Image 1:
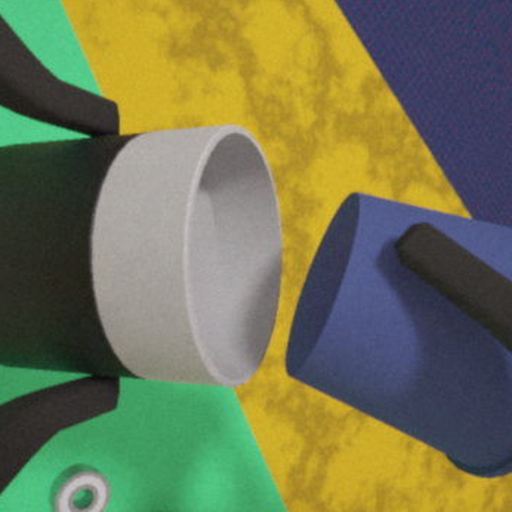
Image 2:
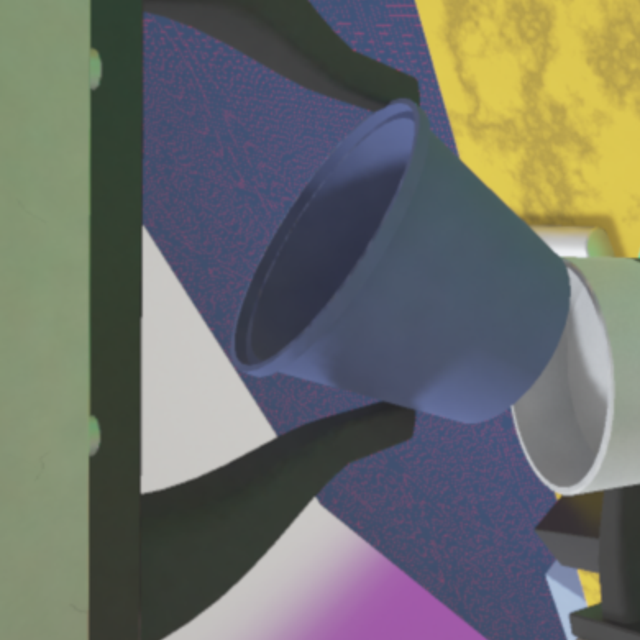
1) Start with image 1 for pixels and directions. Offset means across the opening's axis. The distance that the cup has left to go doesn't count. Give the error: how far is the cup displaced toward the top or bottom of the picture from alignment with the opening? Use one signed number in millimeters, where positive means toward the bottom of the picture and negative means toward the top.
+5.0 mm
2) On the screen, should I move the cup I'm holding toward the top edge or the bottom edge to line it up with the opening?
top
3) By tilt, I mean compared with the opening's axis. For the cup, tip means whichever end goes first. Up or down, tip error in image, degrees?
Up 19°
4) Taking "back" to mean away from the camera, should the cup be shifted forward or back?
forward
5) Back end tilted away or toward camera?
away
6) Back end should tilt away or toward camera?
toward
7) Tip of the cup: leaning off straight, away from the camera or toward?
Toward
